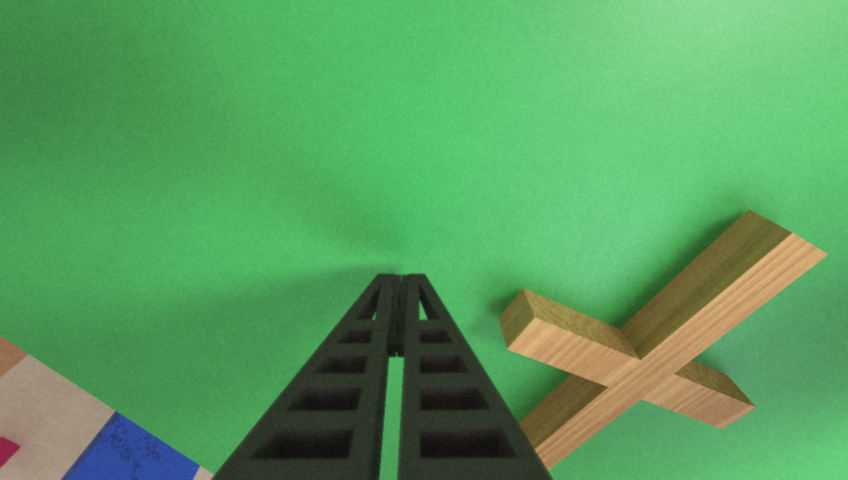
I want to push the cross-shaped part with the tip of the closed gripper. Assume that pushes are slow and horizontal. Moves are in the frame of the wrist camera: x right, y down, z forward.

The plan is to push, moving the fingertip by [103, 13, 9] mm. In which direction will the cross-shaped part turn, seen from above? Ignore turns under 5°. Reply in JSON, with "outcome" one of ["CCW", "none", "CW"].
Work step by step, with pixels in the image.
The push goes from [401, 279] to [710, 316].
In the image, it goes mostly right.
The center of mass is at [630, 363]. Projected to the push's height, it's at [633, 368].
The push's line passes above the center of mass.
Pushing right, above the center of mass, turns it clockwise.
Answer: {"outcome": "CW"}
